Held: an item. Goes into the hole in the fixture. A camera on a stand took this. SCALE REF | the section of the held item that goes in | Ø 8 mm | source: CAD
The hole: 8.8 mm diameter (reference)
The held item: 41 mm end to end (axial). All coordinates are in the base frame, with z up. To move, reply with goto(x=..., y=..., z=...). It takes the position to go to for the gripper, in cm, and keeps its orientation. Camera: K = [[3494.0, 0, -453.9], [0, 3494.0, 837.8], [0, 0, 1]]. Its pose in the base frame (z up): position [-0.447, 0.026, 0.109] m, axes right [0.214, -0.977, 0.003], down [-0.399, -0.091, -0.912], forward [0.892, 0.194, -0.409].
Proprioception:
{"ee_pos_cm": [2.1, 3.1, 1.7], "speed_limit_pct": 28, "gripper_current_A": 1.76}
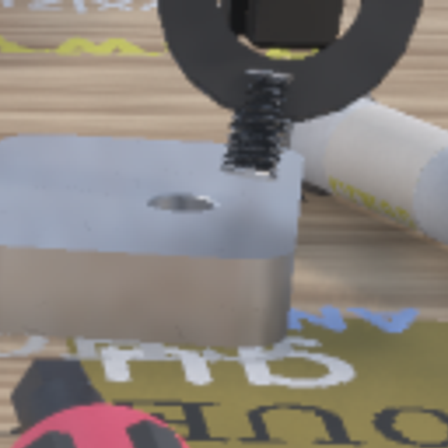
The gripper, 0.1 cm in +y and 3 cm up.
goto(x=2.1, y=3.2, z=4.7)
